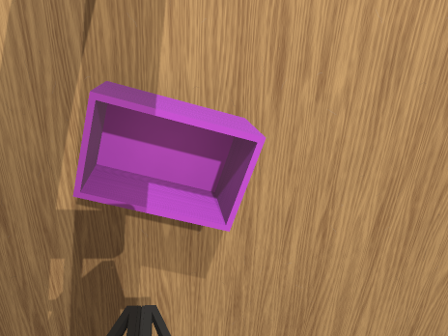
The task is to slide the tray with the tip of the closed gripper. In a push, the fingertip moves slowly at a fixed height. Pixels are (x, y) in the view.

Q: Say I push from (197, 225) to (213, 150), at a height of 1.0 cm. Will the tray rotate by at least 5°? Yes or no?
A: Yes
